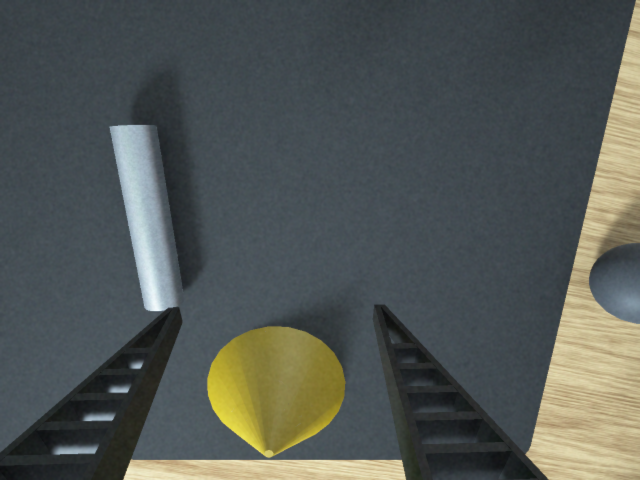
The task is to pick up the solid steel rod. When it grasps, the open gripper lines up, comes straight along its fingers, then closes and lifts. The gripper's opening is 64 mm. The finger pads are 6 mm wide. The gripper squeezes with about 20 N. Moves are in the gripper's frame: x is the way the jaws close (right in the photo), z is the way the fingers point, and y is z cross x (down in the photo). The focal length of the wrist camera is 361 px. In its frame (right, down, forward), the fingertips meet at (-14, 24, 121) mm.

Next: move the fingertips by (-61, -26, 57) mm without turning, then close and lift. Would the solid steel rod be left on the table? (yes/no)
yes

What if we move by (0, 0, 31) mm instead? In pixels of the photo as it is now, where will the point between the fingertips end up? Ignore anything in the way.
(283, 262)

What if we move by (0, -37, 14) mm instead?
(273, 191)
